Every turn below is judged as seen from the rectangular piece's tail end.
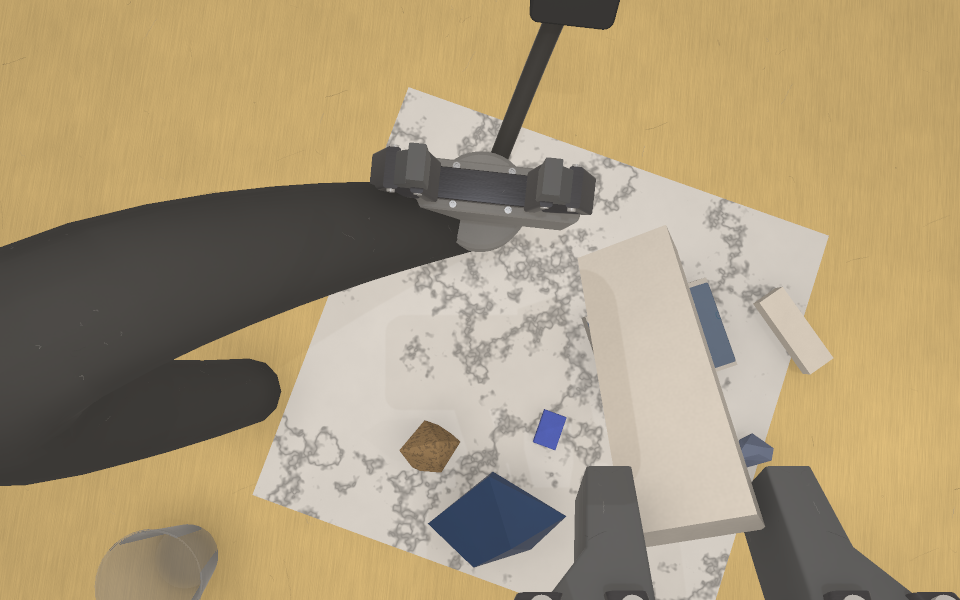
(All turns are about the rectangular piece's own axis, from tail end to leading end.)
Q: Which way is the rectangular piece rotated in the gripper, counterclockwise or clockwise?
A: Counterclockwise
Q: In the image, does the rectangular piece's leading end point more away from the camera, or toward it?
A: Away
